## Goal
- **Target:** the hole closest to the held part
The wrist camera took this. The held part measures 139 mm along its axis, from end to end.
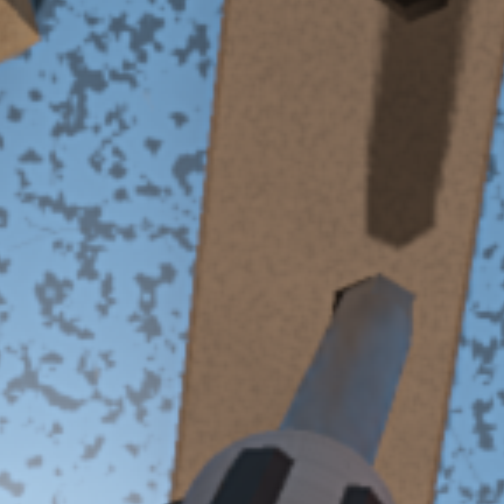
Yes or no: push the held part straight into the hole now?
No. Swing the held part's back end 7° right and 5° away from the camera, pivoting on its tip. Turn it 7° clockwise, as seen from its back end. Move the held part 1.3 mm left and 3.5 mm away from the camera. Then slide it straight in.
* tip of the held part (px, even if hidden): (379,311)
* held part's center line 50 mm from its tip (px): (324,451)
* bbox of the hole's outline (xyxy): [330, 277, 403, 350]
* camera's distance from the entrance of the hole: 22.5 cm
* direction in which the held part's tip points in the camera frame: [0.12, -0.34, 0.93]
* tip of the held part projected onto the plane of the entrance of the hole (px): (375,280)
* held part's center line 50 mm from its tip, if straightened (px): (403,495)
